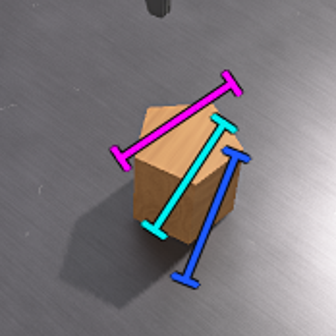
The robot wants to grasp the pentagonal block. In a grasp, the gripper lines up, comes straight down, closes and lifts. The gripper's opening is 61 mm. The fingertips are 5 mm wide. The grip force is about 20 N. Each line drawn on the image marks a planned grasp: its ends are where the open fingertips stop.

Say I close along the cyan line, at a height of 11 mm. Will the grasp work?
Yes
